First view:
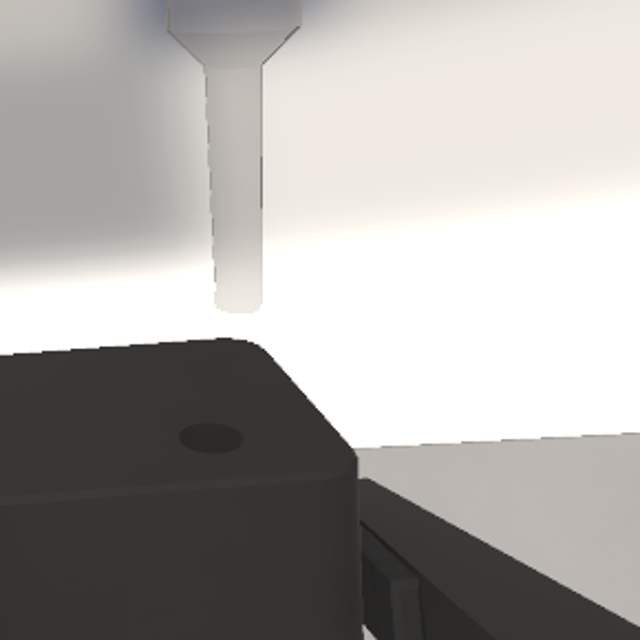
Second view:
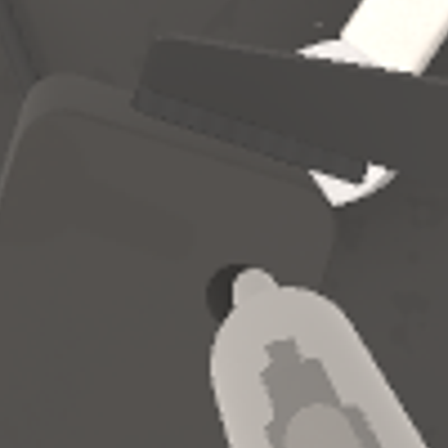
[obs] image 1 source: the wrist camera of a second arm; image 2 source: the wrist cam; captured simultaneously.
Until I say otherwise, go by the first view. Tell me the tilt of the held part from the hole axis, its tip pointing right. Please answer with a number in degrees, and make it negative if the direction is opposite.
-1.1

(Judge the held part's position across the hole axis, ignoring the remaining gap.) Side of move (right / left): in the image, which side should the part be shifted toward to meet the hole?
Left

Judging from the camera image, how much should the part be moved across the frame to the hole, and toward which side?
2.7 mm toward the left

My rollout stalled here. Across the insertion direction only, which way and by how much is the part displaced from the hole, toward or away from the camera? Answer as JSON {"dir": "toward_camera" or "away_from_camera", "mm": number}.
{"dir": "away_from_camera", "mm": 1.1}

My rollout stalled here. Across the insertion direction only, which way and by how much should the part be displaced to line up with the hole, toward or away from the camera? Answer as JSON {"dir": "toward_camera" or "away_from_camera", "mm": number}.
{"dir": "toward_camera", "mm": 1.1}
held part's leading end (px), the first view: [238, 306]
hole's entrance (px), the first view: [210, 437]
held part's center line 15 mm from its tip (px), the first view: [234, 126]
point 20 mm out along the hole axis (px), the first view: [200, 200]
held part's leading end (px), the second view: [254, 292]
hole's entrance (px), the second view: [236, 296]
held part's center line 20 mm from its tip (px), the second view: [282, 355]
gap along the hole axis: 10.8 mm
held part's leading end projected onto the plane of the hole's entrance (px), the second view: [242, 262]
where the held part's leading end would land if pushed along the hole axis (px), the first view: [243, 433]

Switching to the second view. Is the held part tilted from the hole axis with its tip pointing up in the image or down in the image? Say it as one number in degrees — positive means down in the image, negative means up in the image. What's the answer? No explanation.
+1.2
